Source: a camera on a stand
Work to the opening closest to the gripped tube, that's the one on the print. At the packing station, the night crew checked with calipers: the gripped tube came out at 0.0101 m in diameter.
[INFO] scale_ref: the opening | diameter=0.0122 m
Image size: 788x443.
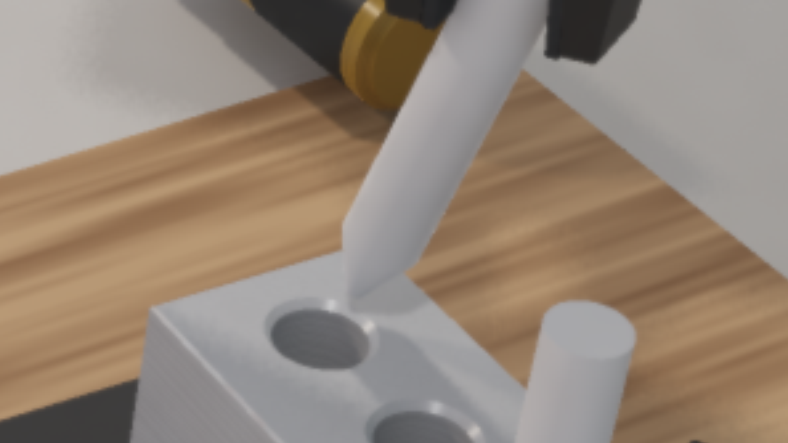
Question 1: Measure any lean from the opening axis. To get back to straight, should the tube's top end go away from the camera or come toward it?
Away

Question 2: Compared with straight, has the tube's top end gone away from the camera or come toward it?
Toward

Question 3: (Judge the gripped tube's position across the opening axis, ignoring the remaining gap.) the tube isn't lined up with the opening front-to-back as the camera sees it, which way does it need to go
forward, toward the camera

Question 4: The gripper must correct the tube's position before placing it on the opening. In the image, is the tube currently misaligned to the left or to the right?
To the right

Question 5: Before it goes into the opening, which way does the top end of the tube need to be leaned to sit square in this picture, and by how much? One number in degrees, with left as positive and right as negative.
12.8°

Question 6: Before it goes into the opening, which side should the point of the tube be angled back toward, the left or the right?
It should be angled back toward the right.

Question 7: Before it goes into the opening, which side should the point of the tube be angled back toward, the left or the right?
It should be angled back toward the right.
